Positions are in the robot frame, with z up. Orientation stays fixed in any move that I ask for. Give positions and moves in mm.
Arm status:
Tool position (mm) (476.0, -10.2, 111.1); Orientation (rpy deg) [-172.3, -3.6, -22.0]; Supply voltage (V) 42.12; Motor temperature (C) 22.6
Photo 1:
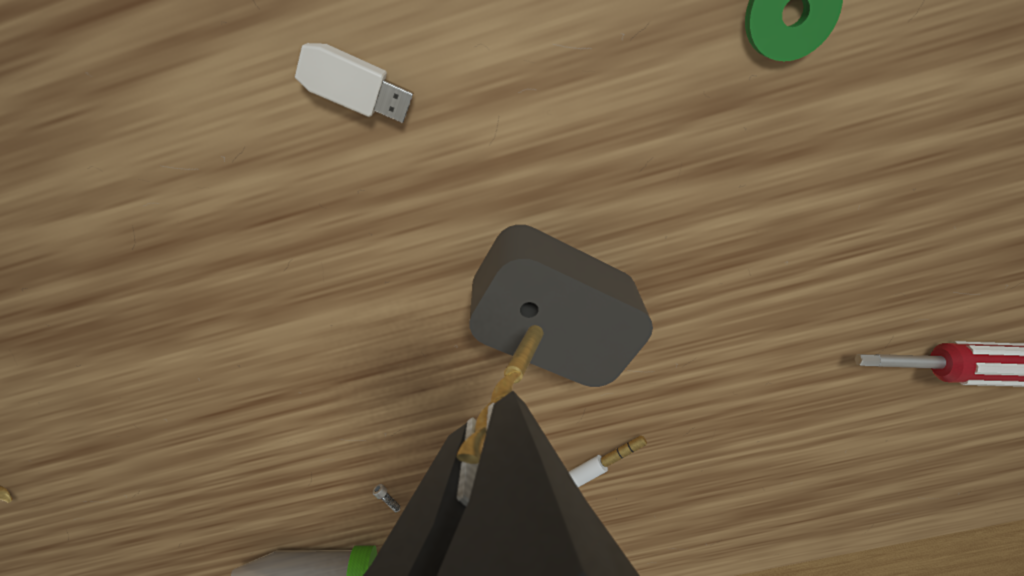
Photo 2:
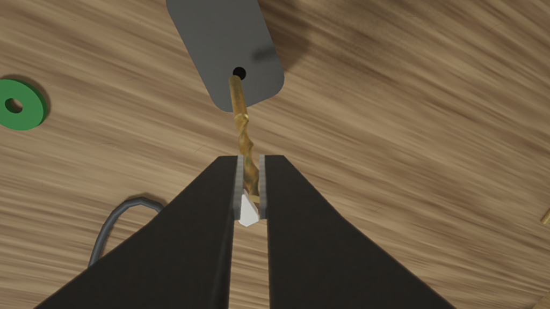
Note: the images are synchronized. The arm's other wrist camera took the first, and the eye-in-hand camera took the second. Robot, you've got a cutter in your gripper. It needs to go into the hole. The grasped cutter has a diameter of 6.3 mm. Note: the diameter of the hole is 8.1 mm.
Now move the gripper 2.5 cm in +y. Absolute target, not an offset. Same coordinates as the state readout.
(476.0, 14.8, 111.1)
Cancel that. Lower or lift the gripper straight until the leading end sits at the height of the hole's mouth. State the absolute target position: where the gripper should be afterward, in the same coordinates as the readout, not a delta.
(476.0, -10.2, 91.7)
